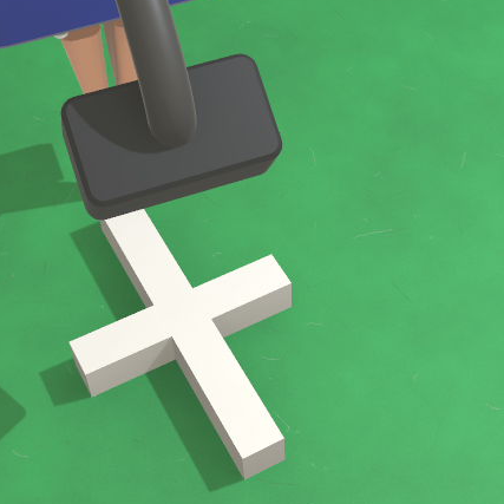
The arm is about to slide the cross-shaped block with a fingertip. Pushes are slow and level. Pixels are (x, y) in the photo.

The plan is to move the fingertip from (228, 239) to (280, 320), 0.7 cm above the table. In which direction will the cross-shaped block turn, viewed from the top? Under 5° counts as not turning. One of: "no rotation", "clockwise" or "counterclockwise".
clockwise

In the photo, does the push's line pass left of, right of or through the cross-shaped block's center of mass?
Right of it

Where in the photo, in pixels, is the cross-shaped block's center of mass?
(184, 323)

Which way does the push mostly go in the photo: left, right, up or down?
down
